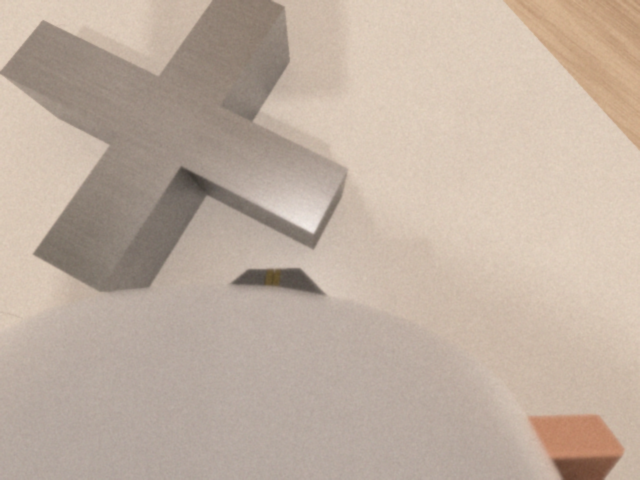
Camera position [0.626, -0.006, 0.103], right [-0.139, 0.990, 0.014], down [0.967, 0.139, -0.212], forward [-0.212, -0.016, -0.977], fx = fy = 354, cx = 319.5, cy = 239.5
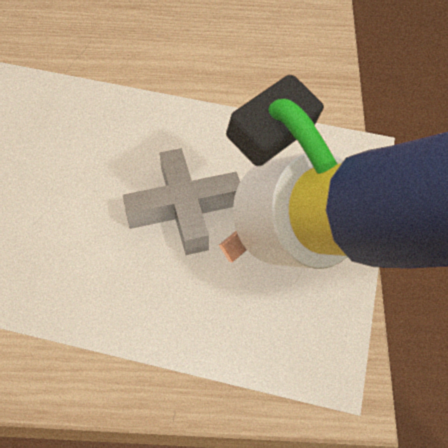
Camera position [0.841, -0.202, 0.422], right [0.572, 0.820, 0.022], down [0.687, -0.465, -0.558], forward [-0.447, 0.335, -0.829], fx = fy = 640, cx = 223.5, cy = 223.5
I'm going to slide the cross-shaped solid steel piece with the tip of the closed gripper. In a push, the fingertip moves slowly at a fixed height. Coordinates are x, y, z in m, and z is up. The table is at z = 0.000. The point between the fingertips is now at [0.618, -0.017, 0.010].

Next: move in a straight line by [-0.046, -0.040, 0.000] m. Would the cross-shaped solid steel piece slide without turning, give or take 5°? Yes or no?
Yes

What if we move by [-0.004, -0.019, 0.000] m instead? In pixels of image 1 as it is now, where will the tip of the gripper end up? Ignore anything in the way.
[205, 256]

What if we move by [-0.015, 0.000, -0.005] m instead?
[286, 231]
